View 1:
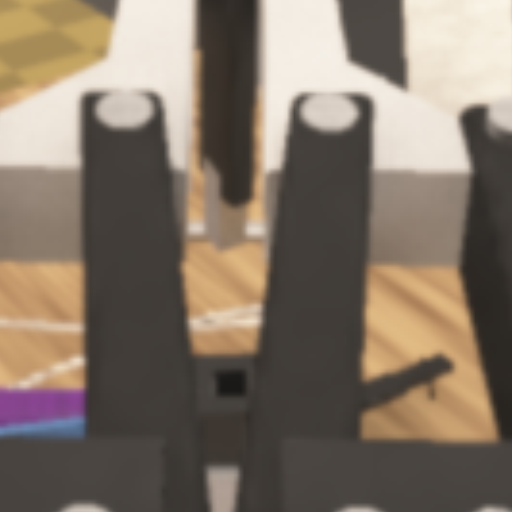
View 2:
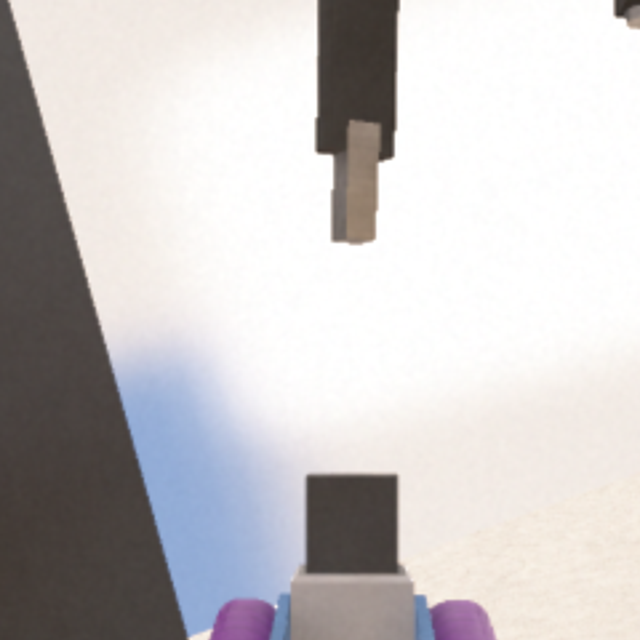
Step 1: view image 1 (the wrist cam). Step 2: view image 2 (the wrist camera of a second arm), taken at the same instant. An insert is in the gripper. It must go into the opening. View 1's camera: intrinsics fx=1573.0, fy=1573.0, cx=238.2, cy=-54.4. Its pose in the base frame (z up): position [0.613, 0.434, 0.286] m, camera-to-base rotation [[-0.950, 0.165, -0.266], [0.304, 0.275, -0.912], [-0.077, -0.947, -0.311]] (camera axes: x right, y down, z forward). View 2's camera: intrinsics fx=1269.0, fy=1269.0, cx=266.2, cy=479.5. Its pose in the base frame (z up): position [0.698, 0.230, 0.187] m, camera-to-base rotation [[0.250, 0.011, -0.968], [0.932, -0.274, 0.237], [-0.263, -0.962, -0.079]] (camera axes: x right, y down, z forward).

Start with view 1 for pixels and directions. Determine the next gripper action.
Roll the insert 28° clockwise, as seen from its rear end. Then push it straight in.

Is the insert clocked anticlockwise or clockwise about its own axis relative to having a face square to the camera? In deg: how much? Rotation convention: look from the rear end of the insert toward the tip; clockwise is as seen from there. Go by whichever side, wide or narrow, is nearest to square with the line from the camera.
Can't tell exactly from this view: somewhere between 12° anticlockwise and 51° anticlockwise. I'd look again from closer, or from another side.
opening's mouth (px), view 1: x=229, y=382
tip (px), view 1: x=225, y=239
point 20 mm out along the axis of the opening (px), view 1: x=225, y=265
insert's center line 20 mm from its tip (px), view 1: x=226, y=106
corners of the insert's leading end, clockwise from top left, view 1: x=204, y=234, x=232, y=224, x=246, y=244, x=218, y=254
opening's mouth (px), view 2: x=352, y=474
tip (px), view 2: x=353, y=241
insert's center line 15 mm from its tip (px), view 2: x=356, y=98
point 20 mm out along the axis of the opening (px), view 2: x=352, y=283
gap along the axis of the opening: 24.3 mm
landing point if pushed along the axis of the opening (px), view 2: x=353, y=474
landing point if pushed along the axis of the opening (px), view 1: x=230, y=383
